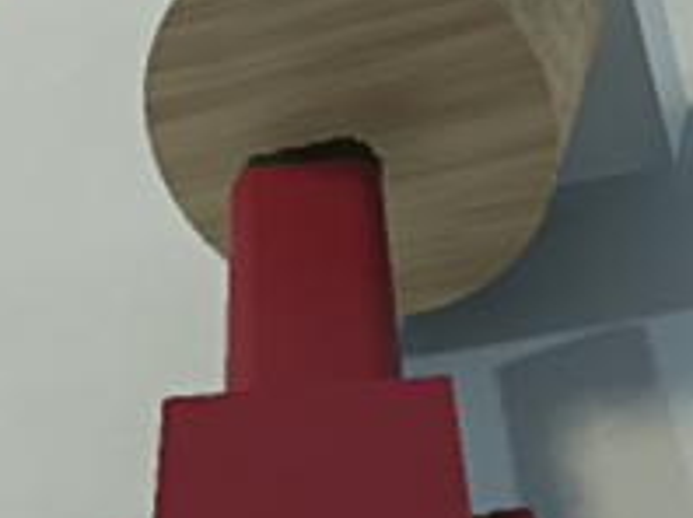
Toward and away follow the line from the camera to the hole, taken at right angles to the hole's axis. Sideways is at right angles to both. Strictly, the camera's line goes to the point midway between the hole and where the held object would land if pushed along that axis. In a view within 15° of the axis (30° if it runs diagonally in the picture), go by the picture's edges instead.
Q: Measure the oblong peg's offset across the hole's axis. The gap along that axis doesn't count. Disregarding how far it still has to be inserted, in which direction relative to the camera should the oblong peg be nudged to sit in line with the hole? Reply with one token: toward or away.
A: away
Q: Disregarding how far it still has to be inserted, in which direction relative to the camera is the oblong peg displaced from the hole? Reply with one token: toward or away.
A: toward
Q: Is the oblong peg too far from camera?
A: No
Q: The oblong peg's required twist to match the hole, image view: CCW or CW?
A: CCW
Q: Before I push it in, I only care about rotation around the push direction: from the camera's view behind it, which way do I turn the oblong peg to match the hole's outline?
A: Counterclockwise
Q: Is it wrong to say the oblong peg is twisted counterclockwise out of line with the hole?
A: Yes
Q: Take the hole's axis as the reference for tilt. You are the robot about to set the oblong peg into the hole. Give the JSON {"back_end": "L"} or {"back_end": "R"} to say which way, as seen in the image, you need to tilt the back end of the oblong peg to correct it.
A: {"back_end": "L"}
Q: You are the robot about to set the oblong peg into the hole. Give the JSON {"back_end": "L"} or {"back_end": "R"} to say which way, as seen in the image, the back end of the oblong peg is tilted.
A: {"back_end": "R"}
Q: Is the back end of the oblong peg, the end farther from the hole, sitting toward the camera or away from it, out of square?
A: Toward the camera
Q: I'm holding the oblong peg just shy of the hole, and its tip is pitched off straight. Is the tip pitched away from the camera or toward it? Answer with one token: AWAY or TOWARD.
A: AWAY
